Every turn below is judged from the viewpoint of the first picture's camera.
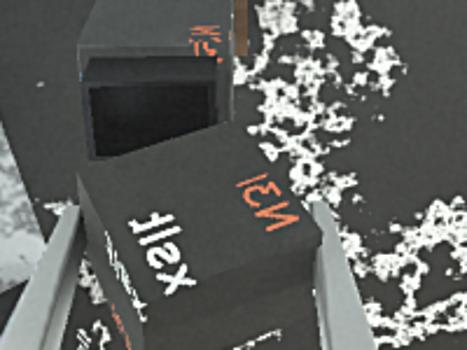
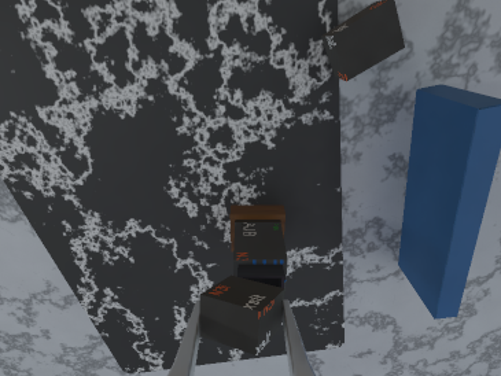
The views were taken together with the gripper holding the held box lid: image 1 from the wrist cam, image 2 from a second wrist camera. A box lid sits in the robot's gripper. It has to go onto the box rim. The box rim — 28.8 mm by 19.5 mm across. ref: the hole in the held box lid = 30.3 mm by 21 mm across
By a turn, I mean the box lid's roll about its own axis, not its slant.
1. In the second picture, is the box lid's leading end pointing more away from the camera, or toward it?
Away
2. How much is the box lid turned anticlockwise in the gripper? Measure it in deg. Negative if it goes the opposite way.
-4
